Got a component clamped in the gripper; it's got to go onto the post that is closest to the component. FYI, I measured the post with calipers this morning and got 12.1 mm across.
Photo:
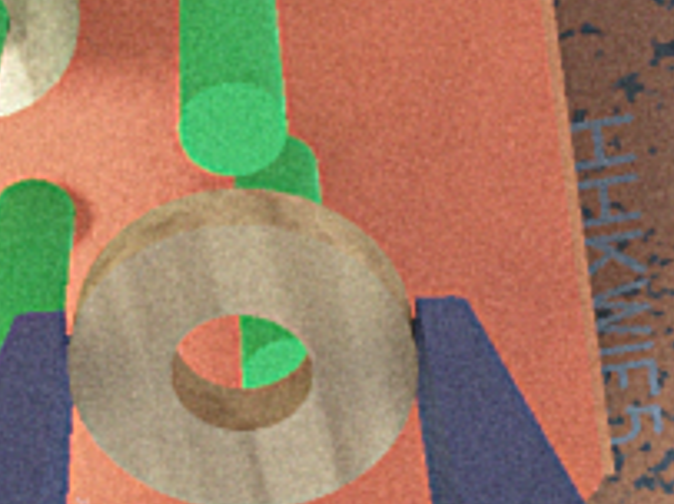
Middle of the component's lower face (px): (242, 332)
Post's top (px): (233, 130)
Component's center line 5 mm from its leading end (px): (241, 365)
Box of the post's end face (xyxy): [178, 82, 287, 176]
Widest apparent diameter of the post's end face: 109 px
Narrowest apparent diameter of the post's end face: 93 px
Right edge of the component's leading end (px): (412, 329)
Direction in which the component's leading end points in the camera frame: [0.05, -0.45, 0.89]
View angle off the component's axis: 35.2 degrees
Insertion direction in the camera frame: [0.01, -0.49, 0.87]

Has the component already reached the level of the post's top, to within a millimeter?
No
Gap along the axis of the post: 39.0 mm
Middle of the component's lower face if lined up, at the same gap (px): (242, 349)
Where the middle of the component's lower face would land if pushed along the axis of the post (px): (232, 115)

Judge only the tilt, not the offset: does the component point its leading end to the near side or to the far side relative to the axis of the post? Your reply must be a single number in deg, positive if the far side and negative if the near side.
2.4

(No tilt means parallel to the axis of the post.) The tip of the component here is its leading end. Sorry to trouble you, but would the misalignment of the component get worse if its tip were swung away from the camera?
Yes

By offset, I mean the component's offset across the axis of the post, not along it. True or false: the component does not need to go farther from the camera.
False

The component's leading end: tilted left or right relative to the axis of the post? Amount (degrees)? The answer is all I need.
Right, 2.3 degrees

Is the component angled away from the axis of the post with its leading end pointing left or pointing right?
Right
